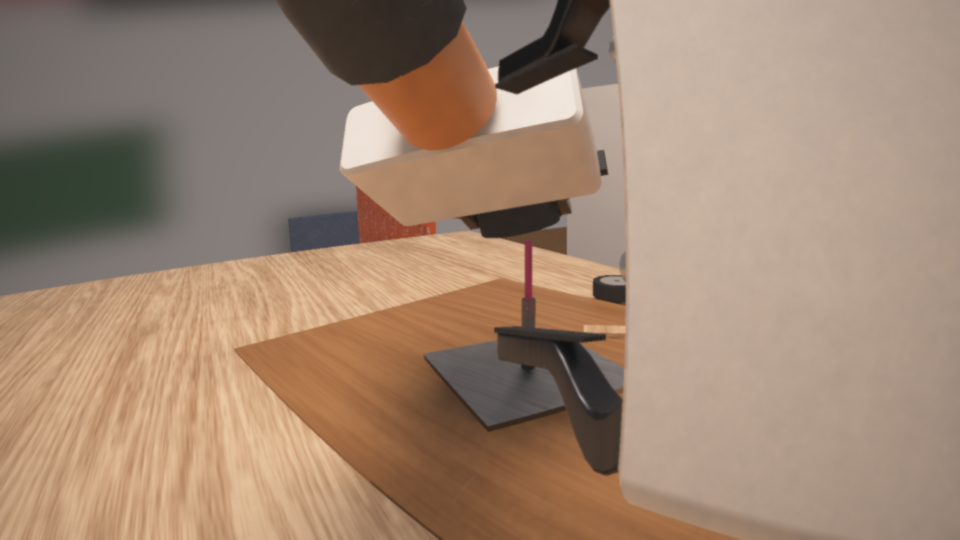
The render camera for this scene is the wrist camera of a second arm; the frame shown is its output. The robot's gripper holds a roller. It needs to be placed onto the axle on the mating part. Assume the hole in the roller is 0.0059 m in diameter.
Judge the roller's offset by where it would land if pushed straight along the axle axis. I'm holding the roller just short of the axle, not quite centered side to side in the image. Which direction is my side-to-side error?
Leftward.
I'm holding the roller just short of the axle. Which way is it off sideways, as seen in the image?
Left.
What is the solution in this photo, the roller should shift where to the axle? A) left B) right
B
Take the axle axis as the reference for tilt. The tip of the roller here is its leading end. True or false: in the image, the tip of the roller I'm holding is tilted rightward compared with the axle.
True
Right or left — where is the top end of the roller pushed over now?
It is pushed over to the left.
